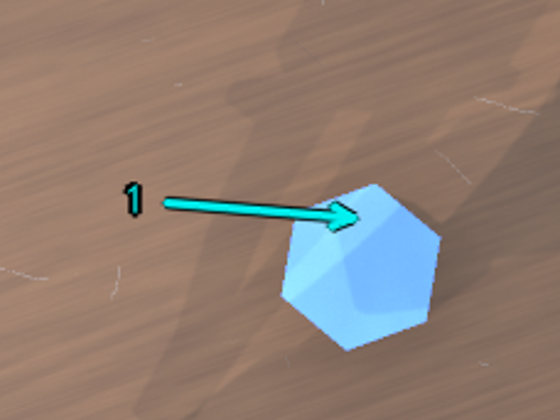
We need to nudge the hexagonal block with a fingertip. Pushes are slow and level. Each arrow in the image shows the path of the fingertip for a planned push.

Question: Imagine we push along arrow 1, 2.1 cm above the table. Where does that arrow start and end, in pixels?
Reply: From [167, 202] to [352, 217]

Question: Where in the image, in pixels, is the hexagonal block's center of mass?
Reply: [359, 267]

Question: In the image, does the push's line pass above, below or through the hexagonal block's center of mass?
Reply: Above it

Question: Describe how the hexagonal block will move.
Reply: It slides, and turns clockwise by about 35° (seen from above).
